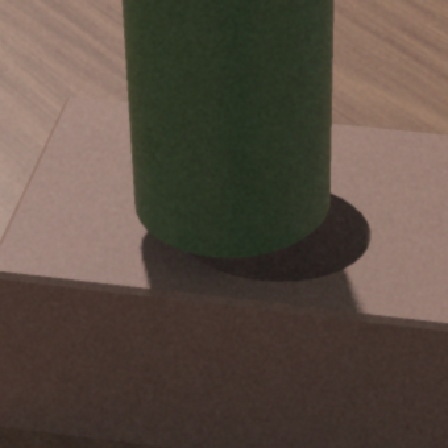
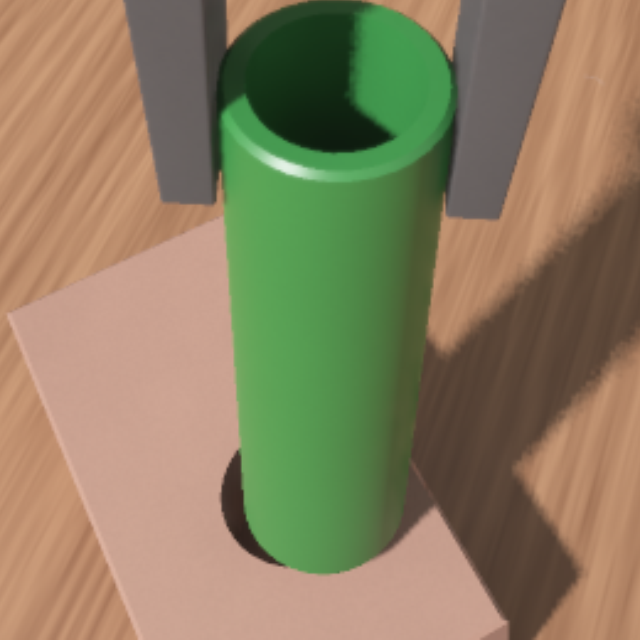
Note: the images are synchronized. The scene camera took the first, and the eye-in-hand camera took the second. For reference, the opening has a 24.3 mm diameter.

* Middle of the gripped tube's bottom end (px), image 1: [232, 199]
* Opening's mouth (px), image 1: [272, 228]
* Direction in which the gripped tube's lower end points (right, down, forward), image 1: [0.06, 0.76, 0.65]
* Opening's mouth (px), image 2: [299, 489]
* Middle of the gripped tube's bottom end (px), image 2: [324, 494]
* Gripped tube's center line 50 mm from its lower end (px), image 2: [330, 317]
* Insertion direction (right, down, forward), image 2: [0.05, 0.67, 0.74]
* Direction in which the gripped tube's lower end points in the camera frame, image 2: [-0.06, 0.67, 0.74]
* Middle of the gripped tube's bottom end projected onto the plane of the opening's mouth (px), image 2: [327, 509]
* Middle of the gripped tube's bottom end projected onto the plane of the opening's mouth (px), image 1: [230, 233]
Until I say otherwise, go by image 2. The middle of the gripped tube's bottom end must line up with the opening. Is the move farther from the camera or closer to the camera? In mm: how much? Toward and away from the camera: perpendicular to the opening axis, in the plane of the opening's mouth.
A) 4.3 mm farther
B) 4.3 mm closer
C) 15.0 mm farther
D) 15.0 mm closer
A
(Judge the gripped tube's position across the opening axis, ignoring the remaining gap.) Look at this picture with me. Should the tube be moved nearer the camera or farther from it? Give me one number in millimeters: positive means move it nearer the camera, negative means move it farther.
-4.3 mm
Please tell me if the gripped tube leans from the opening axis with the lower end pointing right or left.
Left
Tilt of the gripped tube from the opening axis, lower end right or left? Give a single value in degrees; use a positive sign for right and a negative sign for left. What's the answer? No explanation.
-6
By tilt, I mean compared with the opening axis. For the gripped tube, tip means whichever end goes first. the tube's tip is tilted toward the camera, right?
no
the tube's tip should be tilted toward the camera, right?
yes
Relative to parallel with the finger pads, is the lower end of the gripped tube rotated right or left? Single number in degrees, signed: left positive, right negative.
-1
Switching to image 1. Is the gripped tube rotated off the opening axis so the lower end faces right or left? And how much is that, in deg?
Right, 4°
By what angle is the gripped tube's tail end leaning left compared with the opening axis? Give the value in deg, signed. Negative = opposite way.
4
